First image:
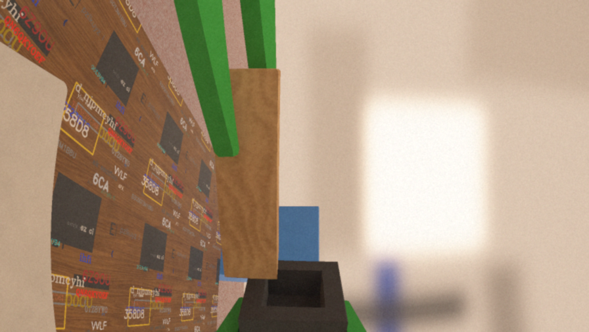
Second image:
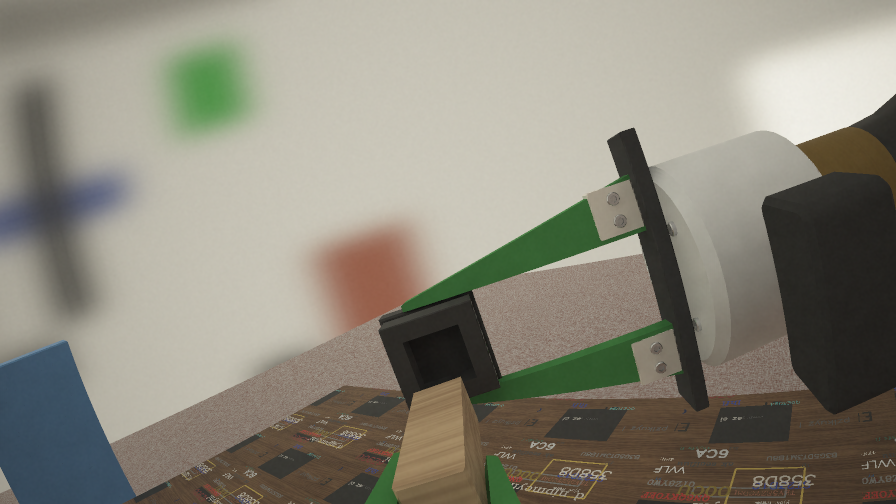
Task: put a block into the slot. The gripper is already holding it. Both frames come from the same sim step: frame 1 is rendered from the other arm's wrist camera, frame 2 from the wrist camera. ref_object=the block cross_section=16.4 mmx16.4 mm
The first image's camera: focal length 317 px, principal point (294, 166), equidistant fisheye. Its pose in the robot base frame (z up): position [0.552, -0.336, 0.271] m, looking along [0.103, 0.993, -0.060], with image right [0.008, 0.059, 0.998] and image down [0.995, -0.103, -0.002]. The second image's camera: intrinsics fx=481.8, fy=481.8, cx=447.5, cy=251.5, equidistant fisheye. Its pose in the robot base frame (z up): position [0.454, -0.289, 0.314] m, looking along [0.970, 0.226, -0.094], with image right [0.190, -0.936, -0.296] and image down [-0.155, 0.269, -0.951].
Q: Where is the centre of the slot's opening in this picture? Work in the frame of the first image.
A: (294, 287)
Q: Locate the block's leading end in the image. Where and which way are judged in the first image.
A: (253, 264)
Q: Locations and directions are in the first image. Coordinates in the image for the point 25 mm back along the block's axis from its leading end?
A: (250, 195)
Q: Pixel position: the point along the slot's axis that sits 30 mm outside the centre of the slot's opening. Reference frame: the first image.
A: (296, 206)
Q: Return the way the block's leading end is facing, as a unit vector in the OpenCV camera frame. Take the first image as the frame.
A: [-0.02, 0.95, 0.30]
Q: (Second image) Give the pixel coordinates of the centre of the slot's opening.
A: (439, 360)
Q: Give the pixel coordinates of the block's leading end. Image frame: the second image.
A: (446, 406)
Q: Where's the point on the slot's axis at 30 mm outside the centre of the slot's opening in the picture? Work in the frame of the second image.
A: (437, 390)
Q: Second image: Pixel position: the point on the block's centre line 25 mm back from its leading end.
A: (444, 437)
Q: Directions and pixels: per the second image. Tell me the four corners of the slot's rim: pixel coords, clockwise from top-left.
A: (402, 342), (458, 324), (477, 377), (422, 395)
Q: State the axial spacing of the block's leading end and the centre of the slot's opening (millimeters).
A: 6.9
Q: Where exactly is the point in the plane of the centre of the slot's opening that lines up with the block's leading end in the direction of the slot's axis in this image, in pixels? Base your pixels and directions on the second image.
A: (446, 398)
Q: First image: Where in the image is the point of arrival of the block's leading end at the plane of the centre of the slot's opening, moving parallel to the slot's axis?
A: (254, 280)
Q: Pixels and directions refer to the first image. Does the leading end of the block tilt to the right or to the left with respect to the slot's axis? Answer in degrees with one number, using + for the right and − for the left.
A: 0
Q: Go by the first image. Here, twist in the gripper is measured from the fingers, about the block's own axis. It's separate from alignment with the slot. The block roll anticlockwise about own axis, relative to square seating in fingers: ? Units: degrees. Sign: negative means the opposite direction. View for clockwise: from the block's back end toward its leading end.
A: 23
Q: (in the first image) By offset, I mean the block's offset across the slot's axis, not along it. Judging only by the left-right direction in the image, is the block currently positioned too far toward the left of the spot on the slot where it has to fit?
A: Yes
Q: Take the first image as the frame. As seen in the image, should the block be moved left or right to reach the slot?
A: Right
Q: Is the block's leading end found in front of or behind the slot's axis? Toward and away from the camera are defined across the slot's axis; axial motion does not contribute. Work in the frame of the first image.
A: Behind
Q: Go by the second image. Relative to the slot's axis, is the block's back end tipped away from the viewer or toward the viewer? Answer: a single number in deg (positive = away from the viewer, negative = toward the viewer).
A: 0
